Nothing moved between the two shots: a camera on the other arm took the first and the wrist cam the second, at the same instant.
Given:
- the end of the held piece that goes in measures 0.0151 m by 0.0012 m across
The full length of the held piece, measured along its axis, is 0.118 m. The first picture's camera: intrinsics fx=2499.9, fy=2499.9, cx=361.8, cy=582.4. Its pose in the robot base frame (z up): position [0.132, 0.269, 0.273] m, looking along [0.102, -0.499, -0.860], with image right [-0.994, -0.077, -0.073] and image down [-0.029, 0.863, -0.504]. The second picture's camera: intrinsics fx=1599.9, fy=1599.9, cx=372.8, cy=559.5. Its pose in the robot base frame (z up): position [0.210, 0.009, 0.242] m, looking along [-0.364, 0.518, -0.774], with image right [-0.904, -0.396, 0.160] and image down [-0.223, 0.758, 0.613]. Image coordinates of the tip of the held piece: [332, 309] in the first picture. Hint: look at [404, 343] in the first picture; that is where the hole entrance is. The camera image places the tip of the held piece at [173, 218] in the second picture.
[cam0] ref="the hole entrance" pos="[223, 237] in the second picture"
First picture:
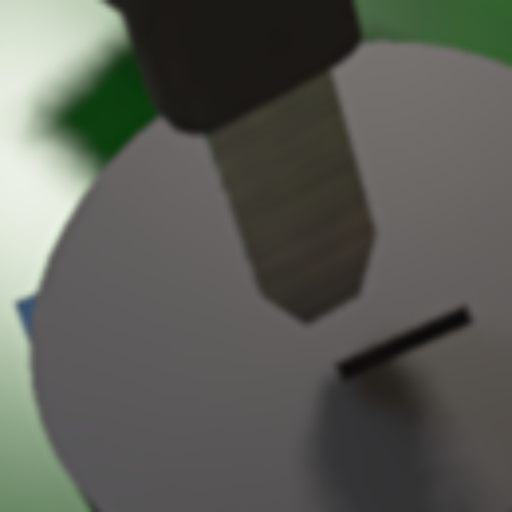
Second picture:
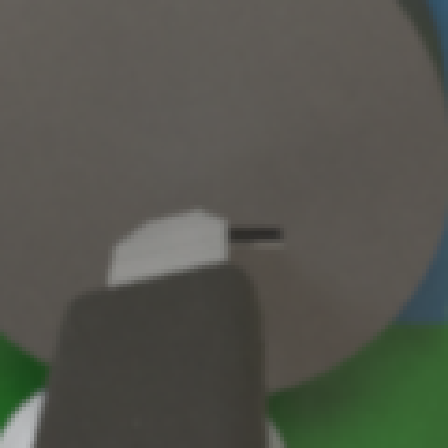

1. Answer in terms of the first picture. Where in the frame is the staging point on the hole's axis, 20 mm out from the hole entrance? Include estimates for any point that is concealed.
[367, 246]
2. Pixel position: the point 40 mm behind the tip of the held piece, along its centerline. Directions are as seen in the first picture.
[252, 49]
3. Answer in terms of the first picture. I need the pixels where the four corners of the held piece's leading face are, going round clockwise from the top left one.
[304, 323], [357, 293], [359, 296], [306, 326]
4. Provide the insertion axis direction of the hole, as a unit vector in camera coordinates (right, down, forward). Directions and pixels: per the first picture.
[0.22, 0.45, 0.87]
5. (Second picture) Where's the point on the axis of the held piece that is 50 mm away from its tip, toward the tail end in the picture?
[159, 364]
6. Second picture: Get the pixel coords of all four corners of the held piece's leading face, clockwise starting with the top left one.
[147, 222], [198, 210], [199, 214], [148, 226]
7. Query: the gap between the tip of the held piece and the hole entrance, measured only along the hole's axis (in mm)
4.5 mm
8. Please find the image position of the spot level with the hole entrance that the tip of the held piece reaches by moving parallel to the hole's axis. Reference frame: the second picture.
[176, 204]
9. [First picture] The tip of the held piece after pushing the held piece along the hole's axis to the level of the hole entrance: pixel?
[340, 330]
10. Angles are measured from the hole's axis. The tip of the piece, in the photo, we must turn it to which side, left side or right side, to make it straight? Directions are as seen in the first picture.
right
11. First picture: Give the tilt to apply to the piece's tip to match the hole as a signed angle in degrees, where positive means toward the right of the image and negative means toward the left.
+4°
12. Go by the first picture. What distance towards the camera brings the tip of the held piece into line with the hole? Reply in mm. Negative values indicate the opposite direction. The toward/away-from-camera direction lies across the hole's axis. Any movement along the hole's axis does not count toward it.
5.0
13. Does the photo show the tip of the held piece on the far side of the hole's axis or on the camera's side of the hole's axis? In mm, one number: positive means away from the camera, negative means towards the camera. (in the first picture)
5.0
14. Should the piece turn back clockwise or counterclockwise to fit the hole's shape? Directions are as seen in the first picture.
clockwise
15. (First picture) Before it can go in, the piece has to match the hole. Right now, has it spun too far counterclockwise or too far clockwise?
counterclockwise
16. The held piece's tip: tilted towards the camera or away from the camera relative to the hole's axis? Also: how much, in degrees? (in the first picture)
towards, 8 deg
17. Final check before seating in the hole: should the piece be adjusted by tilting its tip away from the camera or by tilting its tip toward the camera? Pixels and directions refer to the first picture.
It should be adjusted by tilting its tip 8° away from the camera.
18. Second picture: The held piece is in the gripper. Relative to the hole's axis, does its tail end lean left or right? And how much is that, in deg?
right, 2 deg
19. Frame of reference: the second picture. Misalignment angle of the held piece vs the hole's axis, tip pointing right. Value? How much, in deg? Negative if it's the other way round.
-2
